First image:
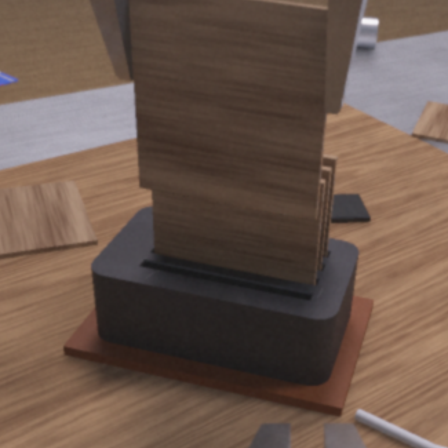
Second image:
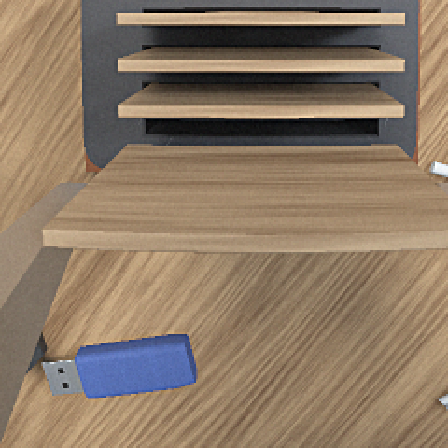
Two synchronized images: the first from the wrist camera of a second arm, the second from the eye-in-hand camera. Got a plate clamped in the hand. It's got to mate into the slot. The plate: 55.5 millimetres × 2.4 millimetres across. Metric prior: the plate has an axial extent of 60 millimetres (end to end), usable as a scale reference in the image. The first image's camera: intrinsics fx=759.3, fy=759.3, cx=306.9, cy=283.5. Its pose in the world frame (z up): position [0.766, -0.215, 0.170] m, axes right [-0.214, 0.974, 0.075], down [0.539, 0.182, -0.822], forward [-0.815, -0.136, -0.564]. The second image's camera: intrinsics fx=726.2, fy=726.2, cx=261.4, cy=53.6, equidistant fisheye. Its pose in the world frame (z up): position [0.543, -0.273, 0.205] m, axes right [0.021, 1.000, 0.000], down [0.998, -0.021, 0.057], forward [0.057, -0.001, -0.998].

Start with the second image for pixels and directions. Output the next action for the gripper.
It's lined up and straight, so guide it straight in.

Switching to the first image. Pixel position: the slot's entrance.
(225, 279)

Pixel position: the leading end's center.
(227, 202)

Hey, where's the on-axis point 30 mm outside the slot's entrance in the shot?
(226, 197)

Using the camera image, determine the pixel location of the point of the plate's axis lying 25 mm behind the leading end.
(228, 124)

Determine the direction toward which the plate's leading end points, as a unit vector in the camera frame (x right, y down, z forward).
[-0.07, 0.82, 0.56]

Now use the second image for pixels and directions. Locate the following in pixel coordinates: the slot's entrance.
(261, 127)

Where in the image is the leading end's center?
(261, 151)

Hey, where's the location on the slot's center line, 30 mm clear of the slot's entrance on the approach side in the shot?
(260, 151)

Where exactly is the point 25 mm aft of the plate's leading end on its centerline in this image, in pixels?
(261, 179)

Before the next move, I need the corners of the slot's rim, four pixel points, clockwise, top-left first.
(144, 119), (377, 119), (377, 134), (145, 134)

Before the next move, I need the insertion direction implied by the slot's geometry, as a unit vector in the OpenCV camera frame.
[0.00, -0.06, 1.00]

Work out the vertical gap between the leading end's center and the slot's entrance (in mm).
28

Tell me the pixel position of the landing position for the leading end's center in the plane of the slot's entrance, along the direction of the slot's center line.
(261, 129)

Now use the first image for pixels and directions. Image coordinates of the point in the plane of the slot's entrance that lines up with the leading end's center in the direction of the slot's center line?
(225, 280)
